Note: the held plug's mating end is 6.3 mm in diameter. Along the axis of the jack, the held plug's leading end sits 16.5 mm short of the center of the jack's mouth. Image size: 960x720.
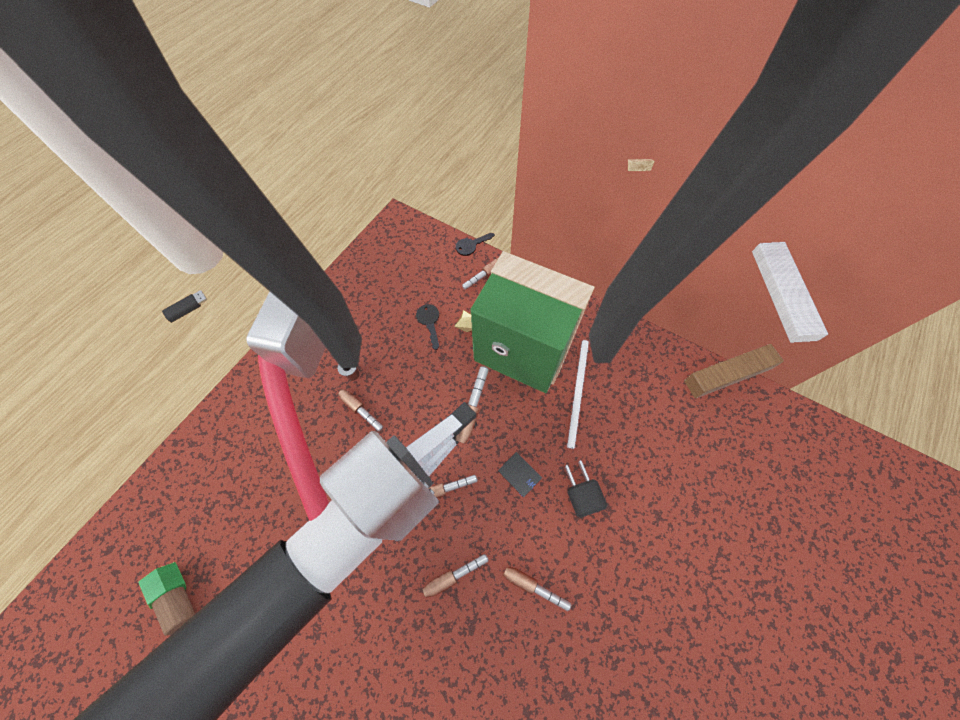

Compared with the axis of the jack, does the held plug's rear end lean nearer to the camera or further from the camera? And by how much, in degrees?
further, 8°
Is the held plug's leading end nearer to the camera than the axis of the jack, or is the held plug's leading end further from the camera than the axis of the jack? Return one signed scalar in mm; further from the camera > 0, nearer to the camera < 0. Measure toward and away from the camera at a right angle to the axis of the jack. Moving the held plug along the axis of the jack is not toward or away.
+2
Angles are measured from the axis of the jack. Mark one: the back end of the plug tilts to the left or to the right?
right
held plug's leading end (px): (484, 367)
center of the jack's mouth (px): (499, 350)
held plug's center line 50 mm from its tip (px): (463, 434)
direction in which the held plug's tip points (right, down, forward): [0.30, -0.92, 0.23]
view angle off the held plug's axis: 78°
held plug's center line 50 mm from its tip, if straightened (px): (451, 428)
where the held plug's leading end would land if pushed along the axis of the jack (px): (494, 349)
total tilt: 13°
